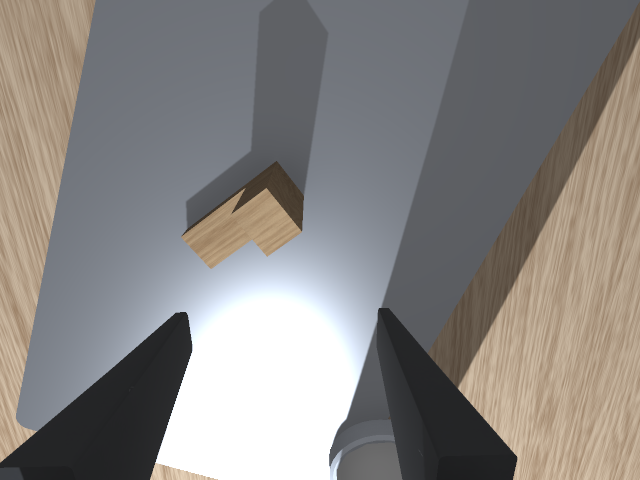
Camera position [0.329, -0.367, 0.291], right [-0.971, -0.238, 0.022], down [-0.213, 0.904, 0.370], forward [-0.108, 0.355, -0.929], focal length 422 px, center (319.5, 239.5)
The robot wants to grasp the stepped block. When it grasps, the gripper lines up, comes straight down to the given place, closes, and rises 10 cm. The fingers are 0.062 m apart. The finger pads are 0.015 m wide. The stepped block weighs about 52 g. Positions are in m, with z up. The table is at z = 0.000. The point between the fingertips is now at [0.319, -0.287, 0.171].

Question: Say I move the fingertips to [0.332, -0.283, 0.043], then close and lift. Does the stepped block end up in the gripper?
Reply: Yes

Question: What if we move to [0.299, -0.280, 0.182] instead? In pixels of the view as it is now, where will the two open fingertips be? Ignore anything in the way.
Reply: [243, 383] and [436, 378]

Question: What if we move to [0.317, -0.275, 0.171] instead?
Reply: [191, 362] and [372, 358]

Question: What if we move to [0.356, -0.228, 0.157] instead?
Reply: [87, 416] and [242, 413]

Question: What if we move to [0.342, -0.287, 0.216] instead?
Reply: [39, 424] and [312, 417]

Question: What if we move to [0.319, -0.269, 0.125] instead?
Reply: [212, 306] and [350, 303]

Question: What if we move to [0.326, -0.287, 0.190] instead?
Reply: [150, 363] and [364, 358]

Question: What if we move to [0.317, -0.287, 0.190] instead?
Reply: [180, 368] and [392, 363]

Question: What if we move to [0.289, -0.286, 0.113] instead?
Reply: [288, 275] and [419, 272]
